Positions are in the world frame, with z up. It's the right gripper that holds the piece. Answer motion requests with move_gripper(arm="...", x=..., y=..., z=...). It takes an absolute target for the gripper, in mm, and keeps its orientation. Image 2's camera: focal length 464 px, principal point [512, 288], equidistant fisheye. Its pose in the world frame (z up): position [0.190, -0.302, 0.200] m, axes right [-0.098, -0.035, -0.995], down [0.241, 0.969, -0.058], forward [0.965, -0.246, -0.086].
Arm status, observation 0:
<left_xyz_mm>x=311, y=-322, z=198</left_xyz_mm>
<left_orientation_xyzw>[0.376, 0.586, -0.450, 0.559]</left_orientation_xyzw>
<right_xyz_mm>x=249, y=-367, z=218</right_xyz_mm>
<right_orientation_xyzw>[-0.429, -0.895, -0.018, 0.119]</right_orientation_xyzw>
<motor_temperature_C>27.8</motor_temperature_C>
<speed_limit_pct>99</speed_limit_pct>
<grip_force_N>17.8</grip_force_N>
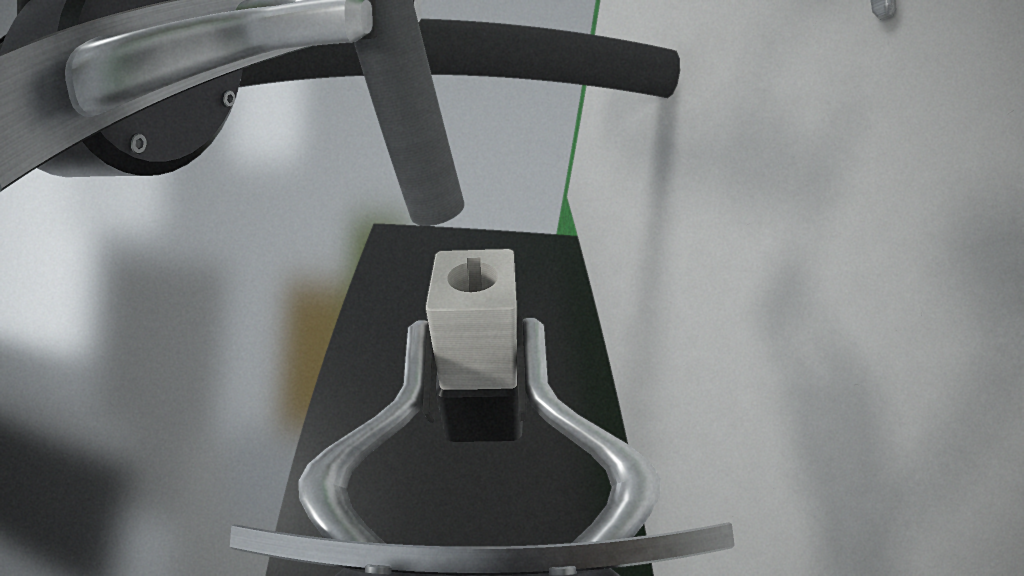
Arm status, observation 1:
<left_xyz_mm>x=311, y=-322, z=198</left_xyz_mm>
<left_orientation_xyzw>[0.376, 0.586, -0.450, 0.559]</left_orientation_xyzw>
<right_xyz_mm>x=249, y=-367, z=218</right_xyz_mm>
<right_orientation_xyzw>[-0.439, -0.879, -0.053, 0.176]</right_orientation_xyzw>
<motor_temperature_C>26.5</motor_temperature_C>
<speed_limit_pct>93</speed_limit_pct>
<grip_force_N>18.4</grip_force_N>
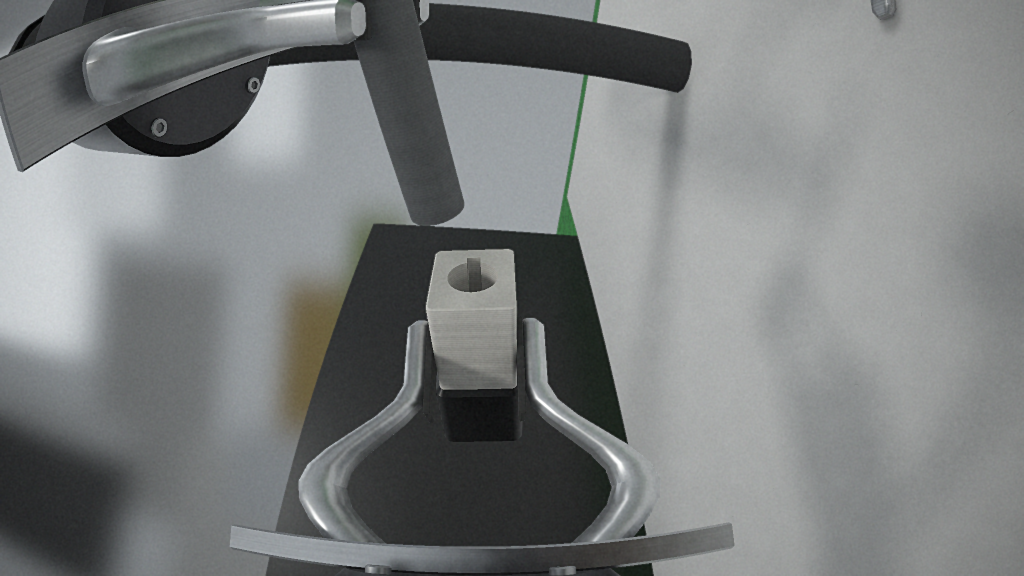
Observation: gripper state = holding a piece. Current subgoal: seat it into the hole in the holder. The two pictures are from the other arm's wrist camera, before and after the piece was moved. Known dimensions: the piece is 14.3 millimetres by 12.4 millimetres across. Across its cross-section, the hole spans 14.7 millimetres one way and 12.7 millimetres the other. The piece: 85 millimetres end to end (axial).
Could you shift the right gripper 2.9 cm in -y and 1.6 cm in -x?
move_gripper(arm="right", x=233, y=-396, z=218)
